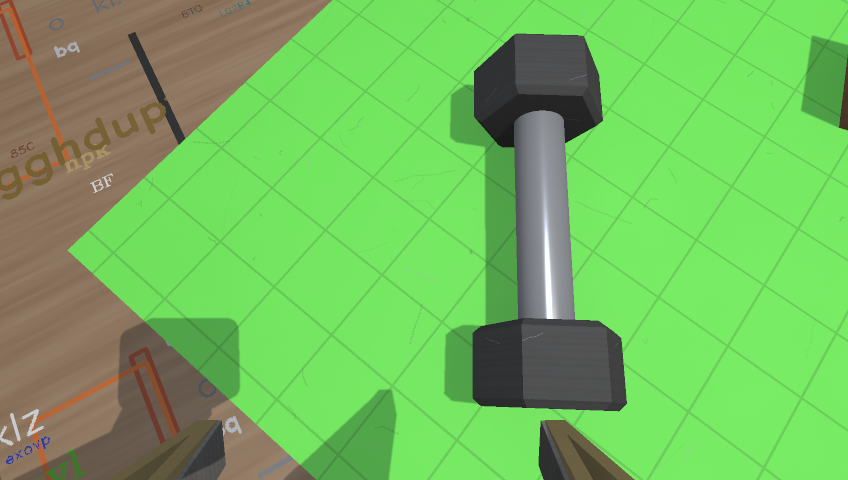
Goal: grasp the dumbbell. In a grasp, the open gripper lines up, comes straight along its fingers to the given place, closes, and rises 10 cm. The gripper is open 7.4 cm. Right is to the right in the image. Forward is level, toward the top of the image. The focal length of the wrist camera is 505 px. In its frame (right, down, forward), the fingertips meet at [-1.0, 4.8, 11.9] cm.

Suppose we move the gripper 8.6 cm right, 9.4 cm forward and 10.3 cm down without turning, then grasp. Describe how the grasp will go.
It's held firmly, and lifts cleanly.

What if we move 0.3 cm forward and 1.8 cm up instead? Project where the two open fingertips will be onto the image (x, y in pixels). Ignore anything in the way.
[193, 434] and [556, 434]

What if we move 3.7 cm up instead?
[137, 458] and [585, 458]

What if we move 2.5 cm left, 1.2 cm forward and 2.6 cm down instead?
[177, 393] and [432, 392]
